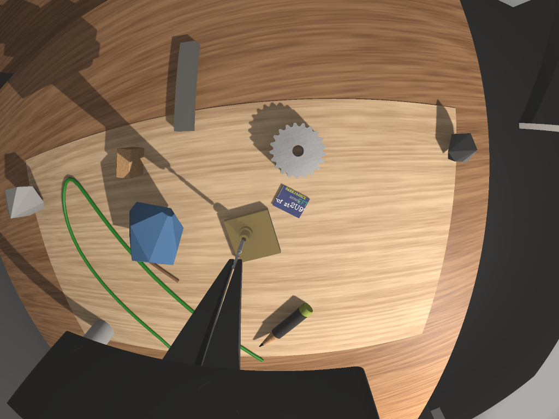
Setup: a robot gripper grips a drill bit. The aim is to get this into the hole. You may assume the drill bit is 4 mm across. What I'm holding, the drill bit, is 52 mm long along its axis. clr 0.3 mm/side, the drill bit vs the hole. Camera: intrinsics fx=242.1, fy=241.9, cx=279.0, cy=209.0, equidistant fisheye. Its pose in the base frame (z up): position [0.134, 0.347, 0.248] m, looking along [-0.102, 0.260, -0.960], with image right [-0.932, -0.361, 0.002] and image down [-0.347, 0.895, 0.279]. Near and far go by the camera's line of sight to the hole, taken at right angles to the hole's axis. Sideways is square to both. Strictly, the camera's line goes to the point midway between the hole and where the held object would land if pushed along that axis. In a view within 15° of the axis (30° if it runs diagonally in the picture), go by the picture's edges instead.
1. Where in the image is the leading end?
(242, 241)

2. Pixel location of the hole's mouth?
(243, 239)

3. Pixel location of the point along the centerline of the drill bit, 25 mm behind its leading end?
(238, 252)

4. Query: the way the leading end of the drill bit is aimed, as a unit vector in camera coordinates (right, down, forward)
[0.00, -0.28, 0.96]

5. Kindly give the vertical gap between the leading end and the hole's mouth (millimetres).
4.2

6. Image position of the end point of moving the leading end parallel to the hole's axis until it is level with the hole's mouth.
(243, 239)

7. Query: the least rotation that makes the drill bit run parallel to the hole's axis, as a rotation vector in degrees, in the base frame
[0, 0, 0]

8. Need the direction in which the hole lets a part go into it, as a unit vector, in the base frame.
[0.00, 0.00, -1.00]

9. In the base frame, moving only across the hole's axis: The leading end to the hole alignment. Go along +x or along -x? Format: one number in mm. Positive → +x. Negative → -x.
-0.2

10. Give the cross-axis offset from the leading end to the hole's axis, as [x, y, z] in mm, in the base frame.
[-0.2, -0.2, 0.0]
